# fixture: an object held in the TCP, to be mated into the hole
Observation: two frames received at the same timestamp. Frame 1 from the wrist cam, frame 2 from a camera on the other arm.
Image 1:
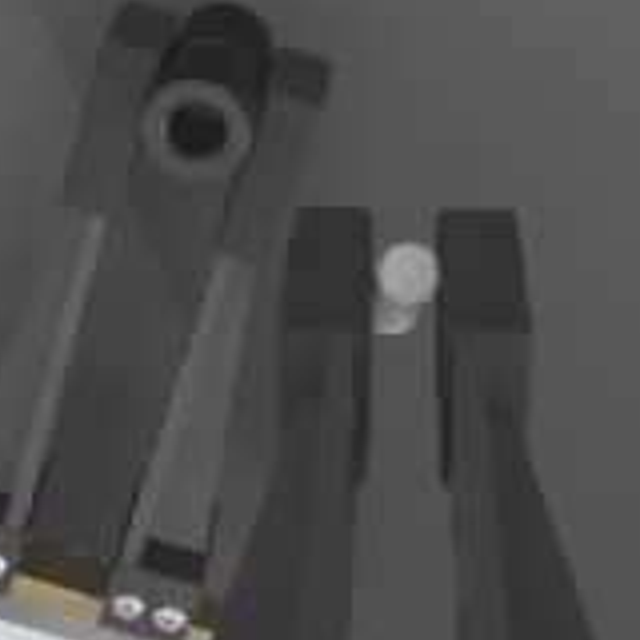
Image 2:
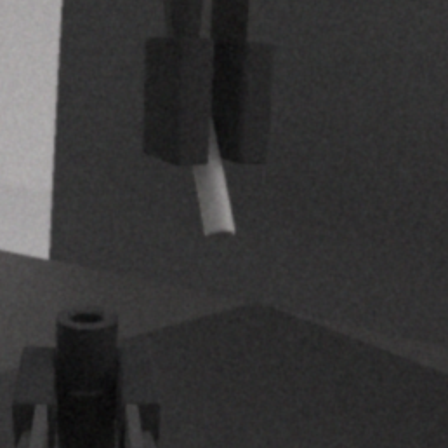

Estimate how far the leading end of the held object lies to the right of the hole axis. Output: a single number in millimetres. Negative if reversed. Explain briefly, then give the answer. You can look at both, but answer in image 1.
Tip at (389, 308), hole at (194, 132)
Gap along the axis ≈ 23.7 mm
Pushed straight in, it lands at (391, 235)
Its miss has a component of 211.7 px to the right
Scale that way ≈ 6.65 px/mm
Offset = 211.7 / 6.65 = 31.8 mm
Final answer: 31.8
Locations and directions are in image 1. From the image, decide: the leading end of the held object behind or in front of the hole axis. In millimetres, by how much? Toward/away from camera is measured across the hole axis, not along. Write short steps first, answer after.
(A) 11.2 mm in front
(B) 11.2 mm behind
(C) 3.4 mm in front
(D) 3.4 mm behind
Image 1: tip at (389, 308), hole at (194, 132)
Image 2: tip at (220, 236), hole at (86, 316)
Let g be the gap along the axis, d the offset away from image 1's camera, and s the offset to the right in image 1
s ≈ 31.8 mm
In image 1 it looks 14.4 mm out along the axis: 0.39 g + 0.91 d - 0.16 s = 14.4
In image 2 it looks 19.7 mm out along the axis: 0.93 g - 0.36 d + 0.05 s = 19.7
Solving: g = 23.8 mm, d = 11.2 mm
Final answer: B
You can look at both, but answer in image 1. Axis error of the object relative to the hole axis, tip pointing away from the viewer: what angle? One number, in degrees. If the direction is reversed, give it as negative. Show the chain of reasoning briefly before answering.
Tip at (389, 308)
30 mm back along its center line: (405, 282)
If it were straight, that would be at (387, 423)
The difference has a component of 121.6 px toward the viewer
At about 7.21 px/mm, that's 121.6 / 7.21 = 16.9 mm
Its rear end leans asin(16.9 / 30) = 34° that way, so its tip points away from the viewer
Final answer: 34
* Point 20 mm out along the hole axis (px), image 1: (176, 185)
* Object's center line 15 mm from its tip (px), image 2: (210, 180)
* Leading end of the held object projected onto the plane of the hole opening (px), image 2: (214, 325)
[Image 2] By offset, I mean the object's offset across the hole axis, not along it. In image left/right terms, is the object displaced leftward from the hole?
No
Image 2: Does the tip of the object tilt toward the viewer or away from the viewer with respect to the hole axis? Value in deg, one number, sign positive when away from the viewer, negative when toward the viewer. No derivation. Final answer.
-33
